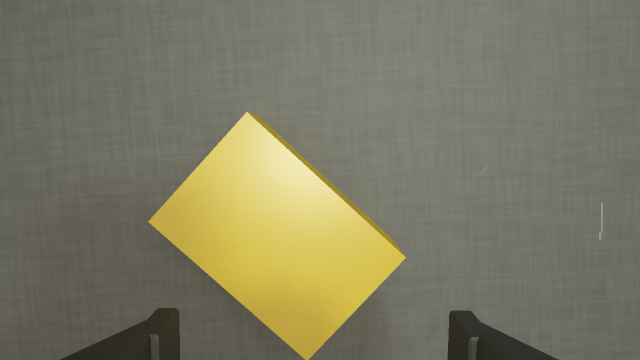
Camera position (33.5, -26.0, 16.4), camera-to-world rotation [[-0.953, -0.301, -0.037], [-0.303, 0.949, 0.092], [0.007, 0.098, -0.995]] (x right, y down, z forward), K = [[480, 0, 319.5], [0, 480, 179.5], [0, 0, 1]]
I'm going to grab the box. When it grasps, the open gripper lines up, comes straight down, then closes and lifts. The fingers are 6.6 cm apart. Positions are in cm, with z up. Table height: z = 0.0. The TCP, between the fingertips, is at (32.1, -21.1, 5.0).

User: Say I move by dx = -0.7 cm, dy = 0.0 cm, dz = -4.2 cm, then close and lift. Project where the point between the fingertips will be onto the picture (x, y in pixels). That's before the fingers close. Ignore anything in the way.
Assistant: (333, 290)

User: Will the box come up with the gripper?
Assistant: No.

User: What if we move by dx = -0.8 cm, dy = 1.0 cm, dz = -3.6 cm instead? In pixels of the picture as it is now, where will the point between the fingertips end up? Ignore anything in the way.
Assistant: (329, 326)

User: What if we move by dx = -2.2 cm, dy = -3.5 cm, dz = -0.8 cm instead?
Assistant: (437, 225)

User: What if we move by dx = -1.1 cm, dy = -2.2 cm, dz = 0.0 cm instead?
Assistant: (385, 266)

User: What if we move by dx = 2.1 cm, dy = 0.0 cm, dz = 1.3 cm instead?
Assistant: (220, 335)

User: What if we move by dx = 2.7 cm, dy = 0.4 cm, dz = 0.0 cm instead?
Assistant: (202, 322)

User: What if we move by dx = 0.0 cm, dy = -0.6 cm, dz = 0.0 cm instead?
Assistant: (321, 316)

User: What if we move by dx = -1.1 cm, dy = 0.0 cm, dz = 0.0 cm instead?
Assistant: (356, 350)
